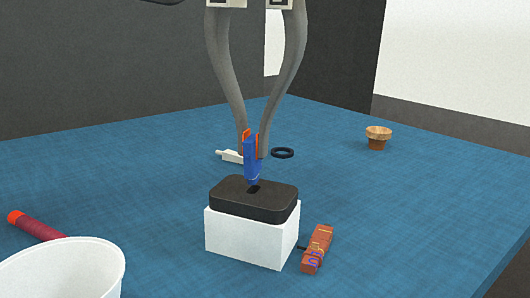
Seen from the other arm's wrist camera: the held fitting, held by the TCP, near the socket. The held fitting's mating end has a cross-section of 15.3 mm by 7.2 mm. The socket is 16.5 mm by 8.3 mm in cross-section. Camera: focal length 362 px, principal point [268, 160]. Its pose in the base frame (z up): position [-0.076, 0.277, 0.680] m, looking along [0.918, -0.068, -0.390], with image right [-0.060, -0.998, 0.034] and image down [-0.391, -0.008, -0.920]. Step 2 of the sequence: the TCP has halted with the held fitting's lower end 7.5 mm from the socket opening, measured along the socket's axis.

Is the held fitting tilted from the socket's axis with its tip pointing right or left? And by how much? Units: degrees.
right, 2.8 degrees

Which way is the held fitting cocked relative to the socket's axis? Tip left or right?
right

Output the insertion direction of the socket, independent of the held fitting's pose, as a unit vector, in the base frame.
[0.00, 0.00, -1.00]

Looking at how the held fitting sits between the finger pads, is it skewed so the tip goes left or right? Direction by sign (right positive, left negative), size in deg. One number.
3.1

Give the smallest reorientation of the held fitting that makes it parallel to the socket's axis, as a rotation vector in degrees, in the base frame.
[3, -1, 0]

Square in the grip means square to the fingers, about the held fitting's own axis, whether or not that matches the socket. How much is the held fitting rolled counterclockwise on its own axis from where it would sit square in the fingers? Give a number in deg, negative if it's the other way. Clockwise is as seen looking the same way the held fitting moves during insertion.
5.3

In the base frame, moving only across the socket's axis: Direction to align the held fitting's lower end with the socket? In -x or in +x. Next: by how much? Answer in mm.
+x, 0.3 mm

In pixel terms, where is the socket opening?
[253, 189]

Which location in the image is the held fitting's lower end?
[253, 181]

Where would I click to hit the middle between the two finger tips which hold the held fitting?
[252, 155]

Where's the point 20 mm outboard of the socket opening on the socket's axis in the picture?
[253, 166]

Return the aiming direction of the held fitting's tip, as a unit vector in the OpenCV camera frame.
[0.01, 0.93, 0.37]

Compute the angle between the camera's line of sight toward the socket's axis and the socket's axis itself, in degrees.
62.5 degrees

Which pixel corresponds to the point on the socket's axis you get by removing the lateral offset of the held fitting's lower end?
[253, 181]

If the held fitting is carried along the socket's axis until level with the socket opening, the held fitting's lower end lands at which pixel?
[253, 189]

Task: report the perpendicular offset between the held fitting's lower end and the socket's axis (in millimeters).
0.3 mm
